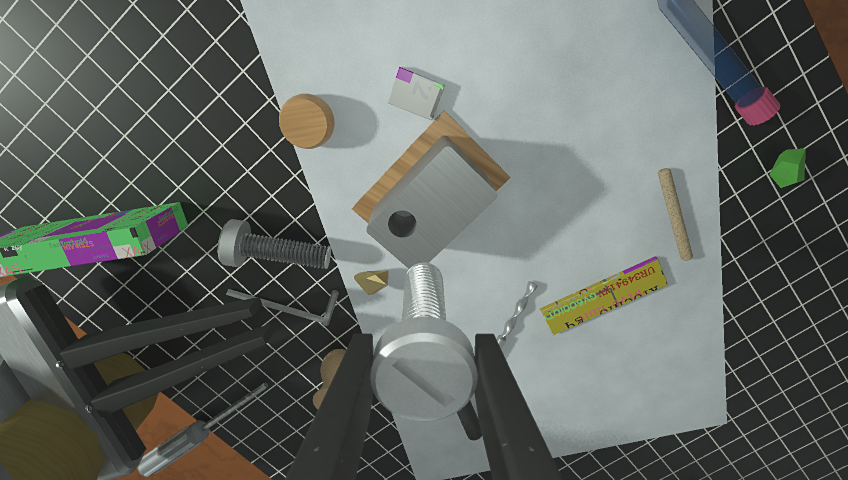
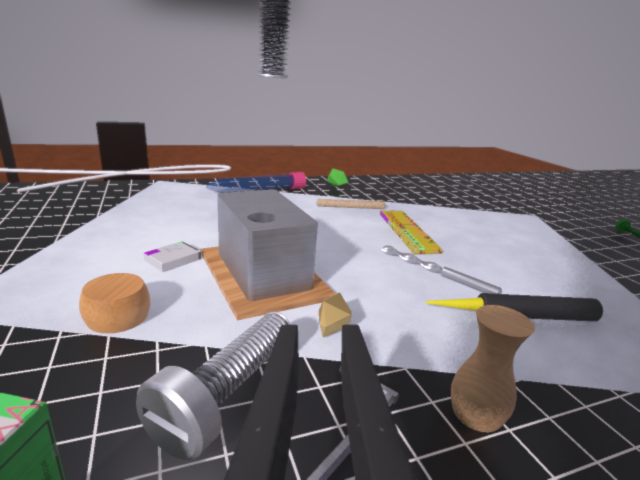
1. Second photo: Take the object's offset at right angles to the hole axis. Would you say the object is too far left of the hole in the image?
No

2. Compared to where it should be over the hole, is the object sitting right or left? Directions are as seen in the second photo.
right

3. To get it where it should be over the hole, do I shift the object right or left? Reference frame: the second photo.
left

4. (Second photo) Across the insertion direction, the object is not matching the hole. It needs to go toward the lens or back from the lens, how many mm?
Toward the lens, 11.7 mm.

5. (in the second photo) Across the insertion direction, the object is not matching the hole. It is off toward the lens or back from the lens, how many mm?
Back from the lens, 11.7 mm.

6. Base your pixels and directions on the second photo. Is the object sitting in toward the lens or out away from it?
out
